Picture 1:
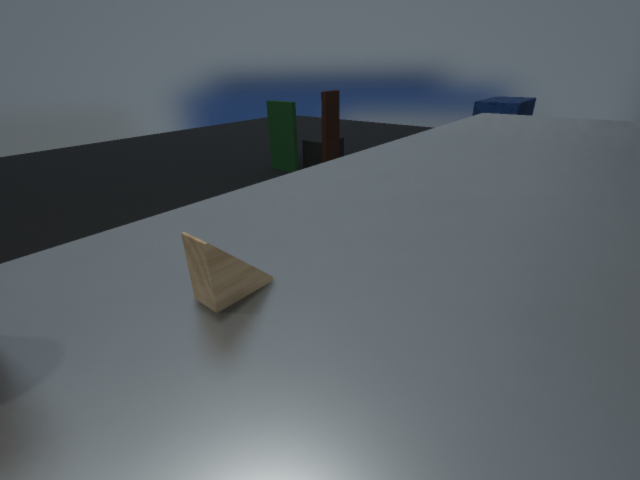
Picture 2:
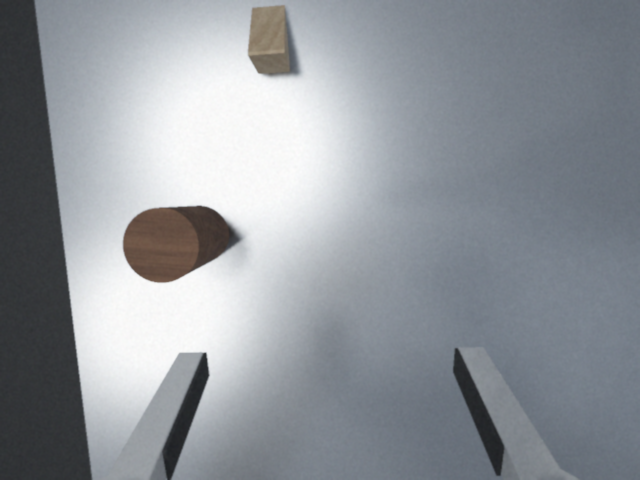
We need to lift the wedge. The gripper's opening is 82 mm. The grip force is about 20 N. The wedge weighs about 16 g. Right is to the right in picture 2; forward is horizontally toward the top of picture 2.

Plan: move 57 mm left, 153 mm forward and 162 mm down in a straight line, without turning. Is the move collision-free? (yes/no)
yes
